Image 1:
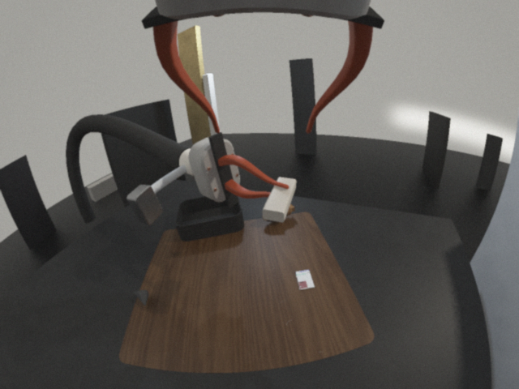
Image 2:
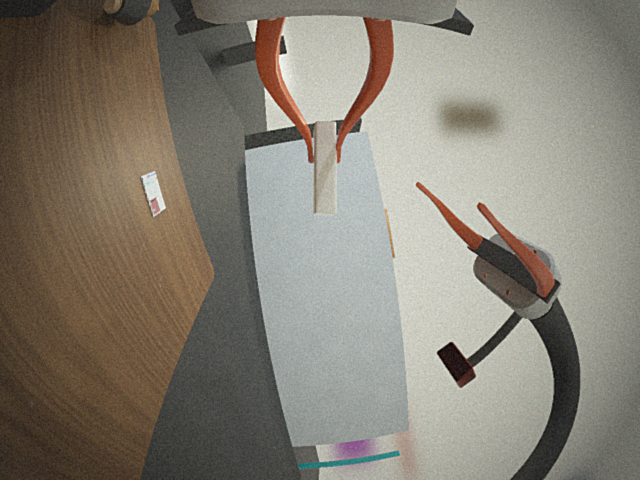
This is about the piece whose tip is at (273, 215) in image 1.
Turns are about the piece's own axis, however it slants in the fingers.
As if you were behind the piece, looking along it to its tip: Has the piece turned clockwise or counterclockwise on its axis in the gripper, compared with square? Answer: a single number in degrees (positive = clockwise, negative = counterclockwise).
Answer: -5
